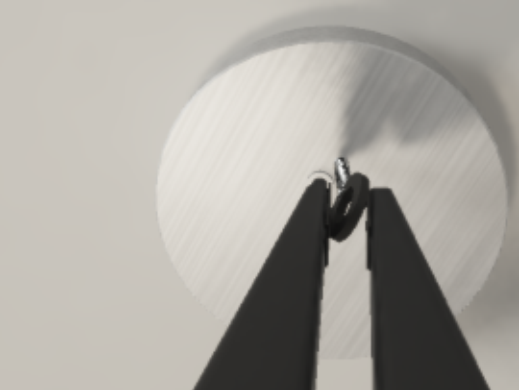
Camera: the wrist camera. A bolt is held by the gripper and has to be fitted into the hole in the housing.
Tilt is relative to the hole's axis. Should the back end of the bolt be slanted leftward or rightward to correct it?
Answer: It should be slanted leftward.
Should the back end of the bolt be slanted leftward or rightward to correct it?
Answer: It should be slanted leftward.
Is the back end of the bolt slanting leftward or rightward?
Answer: It slants rightward.
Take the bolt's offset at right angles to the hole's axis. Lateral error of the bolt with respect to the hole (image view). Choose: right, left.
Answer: Right
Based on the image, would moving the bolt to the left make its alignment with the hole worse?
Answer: No
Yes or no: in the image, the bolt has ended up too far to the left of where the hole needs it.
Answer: No
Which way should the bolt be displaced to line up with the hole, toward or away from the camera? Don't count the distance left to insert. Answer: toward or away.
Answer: away
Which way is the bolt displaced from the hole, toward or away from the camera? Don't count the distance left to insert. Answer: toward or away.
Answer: toward
